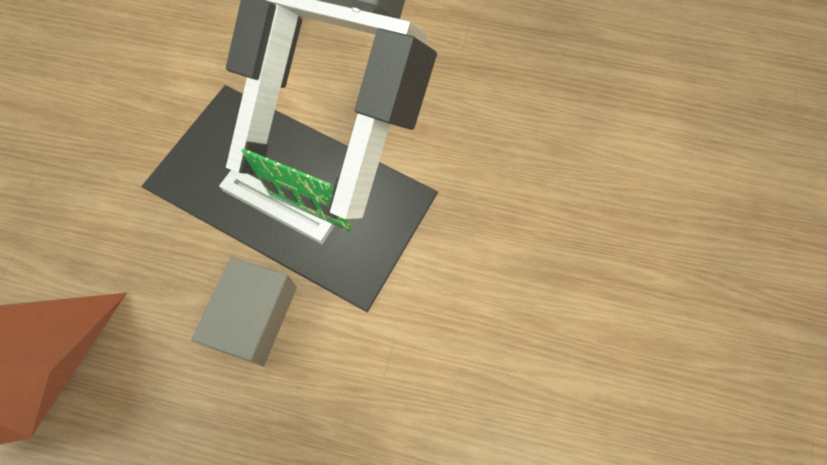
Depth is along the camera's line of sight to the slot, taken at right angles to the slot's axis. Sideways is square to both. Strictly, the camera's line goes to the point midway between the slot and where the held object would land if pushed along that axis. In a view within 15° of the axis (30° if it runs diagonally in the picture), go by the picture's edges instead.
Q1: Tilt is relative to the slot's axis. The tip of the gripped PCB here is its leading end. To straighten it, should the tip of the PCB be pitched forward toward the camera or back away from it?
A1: The tip should be pitched back away from the camera.
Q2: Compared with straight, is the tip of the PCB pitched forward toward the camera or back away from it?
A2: The tip is pitched forward toward the camera.
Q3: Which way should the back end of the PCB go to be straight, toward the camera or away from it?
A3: Toward the camera, by 16.1°.
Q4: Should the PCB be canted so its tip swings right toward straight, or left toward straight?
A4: Left
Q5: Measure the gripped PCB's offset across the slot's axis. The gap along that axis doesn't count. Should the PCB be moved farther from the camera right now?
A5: Yes
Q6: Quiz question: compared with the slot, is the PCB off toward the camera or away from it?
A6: Toward it
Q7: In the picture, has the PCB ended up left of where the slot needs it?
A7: No
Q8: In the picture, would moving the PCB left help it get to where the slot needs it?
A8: Yes
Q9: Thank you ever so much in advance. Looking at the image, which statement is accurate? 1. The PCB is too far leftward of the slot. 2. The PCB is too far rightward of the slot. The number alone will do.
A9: 2
